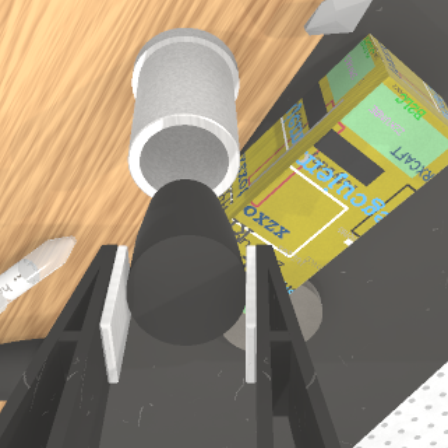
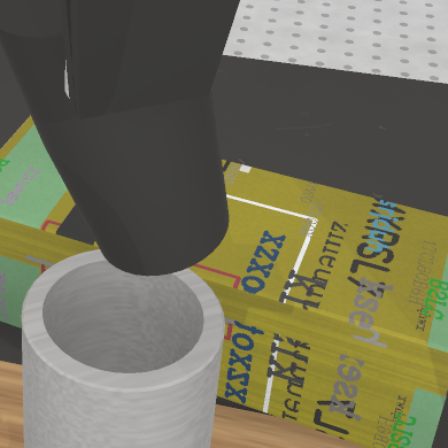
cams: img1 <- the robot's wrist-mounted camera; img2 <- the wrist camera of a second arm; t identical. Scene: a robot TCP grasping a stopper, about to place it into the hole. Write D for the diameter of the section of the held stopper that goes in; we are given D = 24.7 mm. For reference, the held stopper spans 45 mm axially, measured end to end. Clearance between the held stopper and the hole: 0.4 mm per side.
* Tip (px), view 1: [185, 214]
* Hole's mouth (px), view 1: [184, 162]
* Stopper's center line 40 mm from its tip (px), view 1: [187, 281]
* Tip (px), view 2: [162, 226]
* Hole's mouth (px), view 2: [122, 312]
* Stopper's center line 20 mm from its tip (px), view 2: [129, 125]
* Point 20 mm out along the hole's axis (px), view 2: [127, 213]
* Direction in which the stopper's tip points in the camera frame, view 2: [0.31, 0.78, 0.55]
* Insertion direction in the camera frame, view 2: [0.02, 0.84, 0.54]
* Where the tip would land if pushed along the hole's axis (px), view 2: [156, 305]
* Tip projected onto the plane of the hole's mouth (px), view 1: [185, 179]

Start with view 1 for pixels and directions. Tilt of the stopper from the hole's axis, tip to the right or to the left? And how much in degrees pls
Left, 1°

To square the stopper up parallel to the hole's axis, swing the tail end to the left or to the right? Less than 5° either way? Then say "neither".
neither

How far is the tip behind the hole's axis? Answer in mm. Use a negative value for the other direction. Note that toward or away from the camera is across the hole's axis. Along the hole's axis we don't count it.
5.8

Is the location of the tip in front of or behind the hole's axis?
Behind

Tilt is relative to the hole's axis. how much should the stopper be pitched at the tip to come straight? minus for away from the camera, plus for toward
+17°

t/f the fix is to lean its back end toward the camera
false

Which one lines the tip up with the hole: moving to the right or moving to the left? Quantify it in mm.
Left, 0.4 mm

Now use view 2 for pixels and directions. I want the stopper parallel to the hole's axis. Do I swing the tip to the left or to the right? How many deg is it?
Left, 16°
